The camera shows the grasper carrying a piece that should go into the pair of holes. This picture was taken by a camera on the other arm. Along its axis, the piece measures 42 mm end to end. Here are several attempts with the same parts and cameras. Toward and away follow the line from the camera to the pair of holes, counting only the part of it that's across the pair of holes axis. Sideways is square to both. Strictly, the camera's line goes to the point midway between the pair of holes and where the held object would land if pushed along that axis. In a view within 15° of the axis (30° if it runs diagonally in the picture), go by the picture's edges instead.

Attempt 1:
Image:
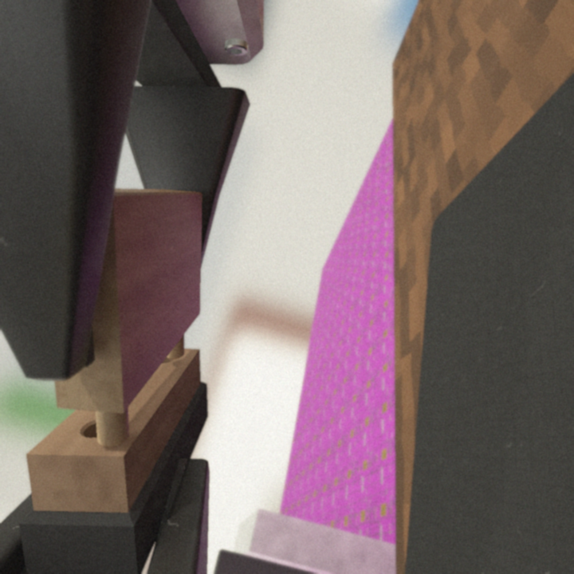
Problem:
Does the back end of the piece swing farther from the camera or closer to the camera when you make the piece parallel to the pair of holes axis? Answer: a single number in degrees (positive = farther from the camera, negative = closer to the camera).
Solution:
5
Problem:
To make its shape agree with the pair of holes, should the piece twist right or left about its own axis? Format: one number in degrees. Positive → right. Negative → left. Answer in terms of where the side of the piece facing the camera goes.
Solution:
0
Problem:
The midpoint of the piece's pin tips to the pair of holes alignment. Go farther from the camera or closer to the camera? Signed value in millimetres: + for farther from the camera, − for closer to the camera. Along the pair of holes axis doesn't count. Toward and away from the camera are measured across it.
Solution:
5.6
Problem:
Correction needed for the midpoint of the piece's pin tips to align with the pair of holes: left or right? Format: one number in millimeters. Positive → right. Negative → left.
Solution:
-2.5
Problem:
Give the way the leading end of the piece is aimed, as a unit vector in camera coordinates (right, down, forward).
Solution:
[-0.08, 0.96, 0.26]

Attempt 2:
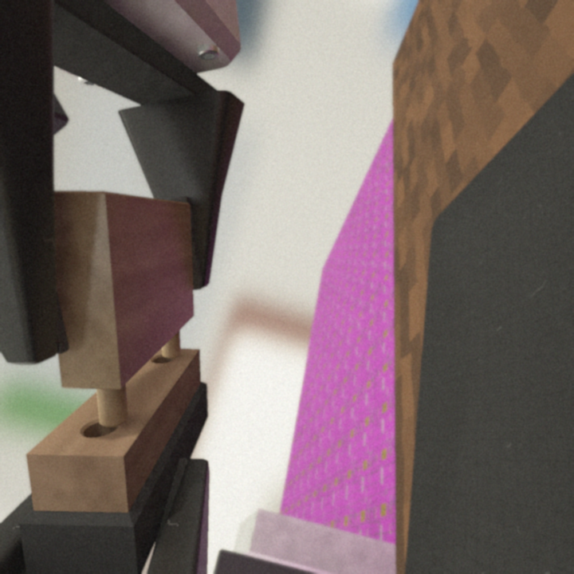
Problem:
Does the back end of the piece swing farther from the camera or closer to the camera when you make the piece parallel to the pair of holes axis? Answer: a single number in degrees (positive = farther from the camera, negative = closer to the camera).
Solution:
0
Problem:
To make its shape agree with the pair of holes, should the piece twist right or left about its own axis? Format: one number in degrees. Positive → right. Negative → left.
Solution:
0
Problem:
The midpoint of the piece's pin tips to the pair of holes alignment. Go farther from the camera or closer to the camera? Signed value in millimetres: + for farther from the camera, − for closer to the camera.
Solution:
-0.7
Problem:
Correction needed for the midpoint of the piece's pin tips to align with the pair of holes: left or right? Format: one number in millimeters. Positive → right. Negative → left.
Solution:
-2.3
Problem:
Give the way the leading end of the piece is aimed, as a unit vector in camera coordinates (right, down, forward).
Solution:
[-0.01, 0.98, 0.19]
